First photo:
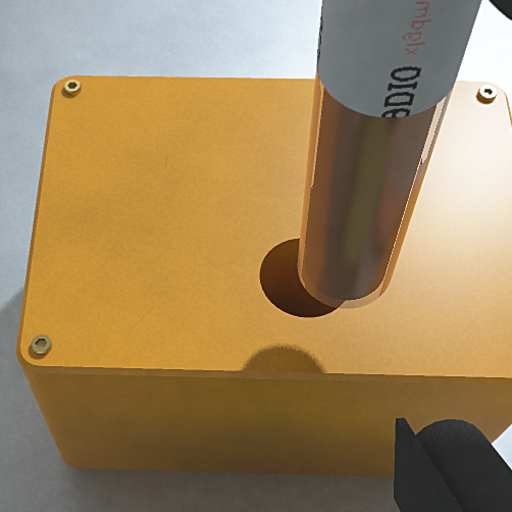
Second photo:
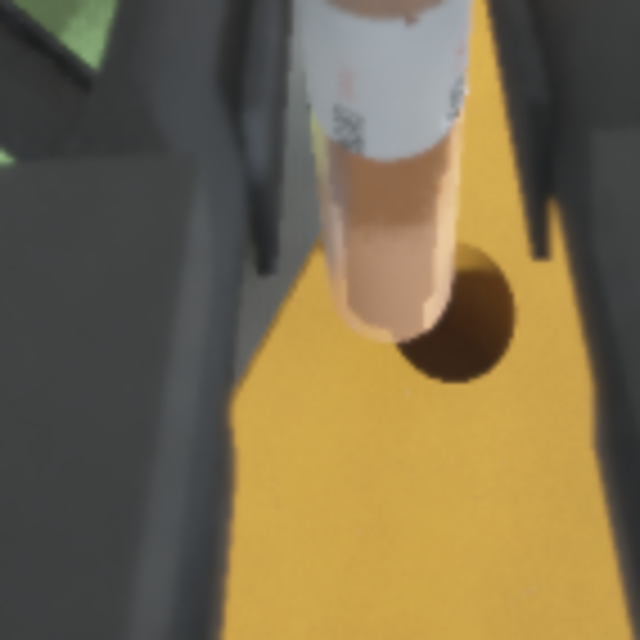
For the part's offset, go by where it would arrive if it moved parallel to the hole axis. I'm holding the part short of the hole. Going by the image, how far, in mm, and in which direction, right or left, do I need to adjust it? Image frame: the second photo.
9.3 mm, right
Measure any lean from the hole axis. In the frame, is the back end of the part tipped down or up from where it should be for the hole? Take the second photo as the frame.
up
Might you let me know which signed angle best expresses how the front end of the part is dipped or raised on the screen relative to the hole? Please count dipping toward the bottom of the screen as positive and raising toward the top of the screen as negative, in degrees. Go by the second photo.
+5°
